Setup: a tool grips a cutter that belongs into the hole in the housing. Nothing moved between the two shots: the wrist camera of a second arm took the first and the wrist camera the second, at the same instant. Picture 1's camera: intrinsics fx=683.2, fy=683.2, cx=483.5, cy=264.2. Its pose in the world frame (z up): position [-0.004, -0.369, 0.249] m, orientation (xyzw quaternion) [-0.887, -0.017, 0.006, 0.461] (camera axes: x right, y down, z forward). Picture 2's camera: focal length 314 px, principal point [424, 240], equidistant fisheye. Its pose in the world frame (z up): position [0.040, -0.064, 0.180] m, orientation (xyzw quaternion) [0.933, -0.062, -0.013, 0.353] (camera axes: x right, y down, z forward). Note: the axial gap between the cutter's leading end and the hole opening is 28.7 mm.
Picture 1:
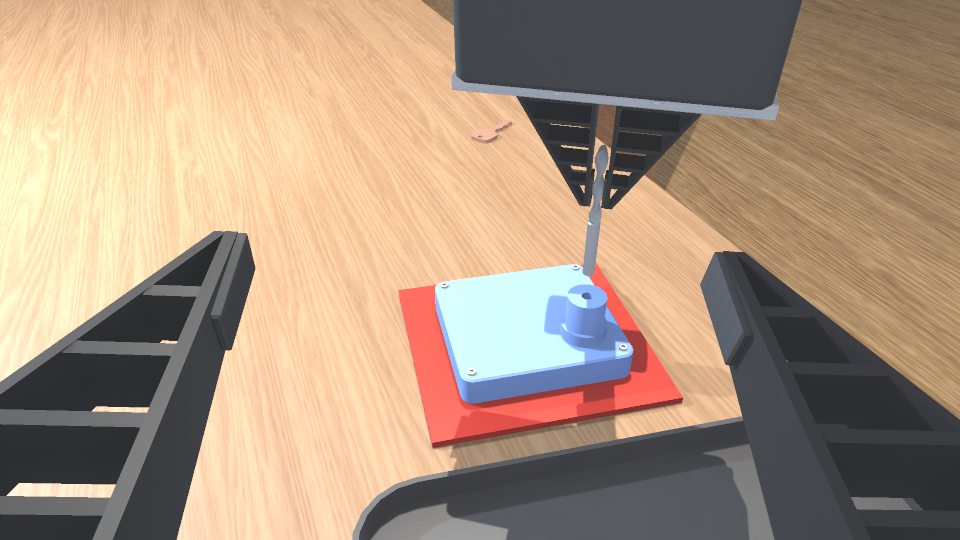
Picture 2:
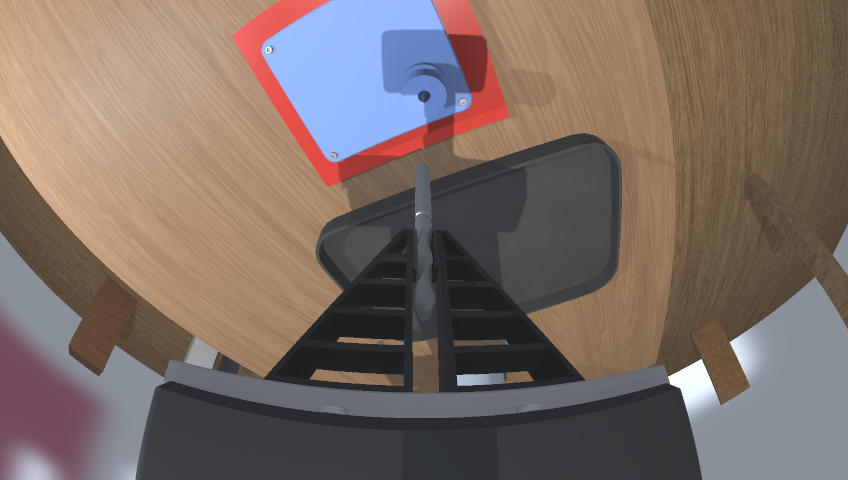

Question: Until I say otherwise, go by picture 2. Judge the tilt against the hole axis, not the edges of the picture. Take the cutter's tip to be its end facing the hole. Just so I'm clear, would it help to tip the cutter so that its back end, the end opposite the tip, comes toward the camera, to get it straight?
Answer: Yes
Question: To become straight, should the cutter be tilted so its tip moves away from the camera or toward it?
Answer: It should be tilted so its tip moves away from the camera.
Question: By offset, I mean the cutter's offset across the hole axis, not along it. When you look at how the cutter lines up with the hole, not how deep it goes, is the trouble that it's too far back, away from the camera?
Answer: Yes
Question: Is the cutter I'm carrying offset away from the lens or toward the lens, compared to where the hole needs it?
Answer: It's offset away from the lens.
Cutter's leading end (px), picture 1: [588, 273]
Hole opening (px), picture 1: [587, 296]
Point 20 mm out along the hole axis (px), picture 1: [591, 262]
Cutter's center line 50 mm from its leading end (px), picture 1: [599, 177]
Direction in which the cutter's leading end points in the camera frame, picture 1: [0.01, 0.77, 0.64]
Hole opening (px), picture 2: [424, 96]
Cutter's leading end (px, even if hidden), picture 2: [422, 168]
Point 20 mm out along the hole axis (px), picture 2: [425, 109]
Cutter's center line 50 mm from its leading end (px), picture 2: [424, 272]
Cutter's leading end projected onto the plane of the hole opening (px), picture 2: [421, 139]
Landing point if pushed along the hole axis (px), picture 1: [582, 323]
